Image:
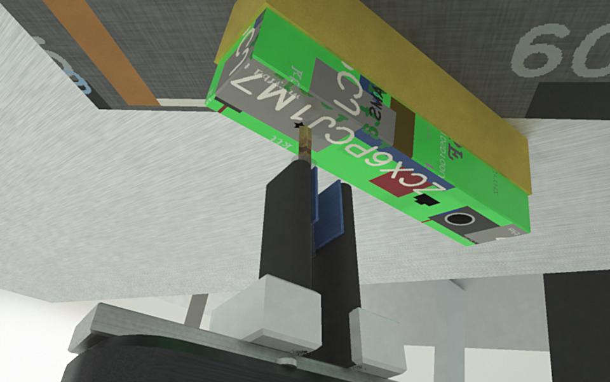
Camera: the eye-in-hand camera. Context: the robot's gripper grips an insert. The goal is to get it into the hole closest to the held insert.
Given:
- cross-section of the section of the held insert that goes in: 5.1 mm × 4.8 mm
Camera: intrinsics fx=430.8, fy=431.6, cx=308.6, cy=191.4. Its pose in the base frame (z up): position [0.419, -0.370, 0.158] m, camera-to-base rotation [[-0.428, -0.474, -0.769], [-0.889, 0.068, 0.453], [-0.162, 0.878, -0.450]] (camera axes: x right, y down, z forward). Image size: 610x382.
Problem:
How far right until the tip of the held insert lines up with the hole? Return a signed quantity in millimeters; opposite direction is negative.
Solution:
-2.1
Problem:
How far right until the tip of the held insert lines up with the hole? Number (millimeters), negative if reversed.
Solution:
-2.1
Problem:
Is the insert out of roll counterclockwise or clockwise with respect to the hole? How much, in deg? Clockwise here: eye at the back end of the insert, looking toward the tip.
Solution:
Hard to tell from this view: somewhere between 22° clockwise and 10° counterclockwise. I'd look again from closer, or from another side.
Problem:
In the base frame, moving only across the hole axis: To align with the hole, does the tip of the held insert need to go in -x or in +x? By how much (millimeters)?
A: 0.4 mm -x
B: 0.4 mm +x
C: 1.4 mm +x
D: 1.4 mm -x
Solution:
D
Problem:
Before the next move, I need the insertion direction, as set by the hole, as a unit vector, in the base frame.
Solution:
[0.00, 0.00, -1.00]
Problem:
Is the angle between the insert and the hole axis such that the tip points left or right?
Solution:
left
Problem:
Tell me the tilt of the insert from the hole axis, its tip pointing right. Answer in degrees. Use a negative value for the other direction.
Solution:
-8
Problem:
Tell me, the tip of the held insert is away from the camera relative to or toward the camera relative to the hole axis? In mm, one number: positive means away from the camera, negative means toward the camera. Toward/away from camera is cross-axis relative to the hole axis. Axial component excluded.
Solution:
-3.1
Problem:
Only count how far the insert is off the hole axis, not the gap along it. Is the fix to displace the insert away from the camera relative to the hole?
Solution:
Yes
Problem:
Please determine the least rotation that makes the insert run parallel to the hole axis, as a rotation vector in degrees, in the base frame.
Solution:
[-9, 1, 0]
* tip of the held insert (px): (304, 128)
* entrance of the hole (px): (300, 125)
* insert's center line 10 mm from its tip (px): (304, 149)
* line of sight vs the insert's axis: 51°
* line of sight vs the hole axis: 55°
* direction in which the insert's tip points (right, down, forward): [0.02, -0.86, 0.51]
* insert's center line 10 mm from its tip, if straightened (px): (300, 149)
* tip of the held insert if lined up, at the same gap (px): (298, 131)
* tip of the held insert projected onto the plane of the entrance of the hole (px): (306, 122)
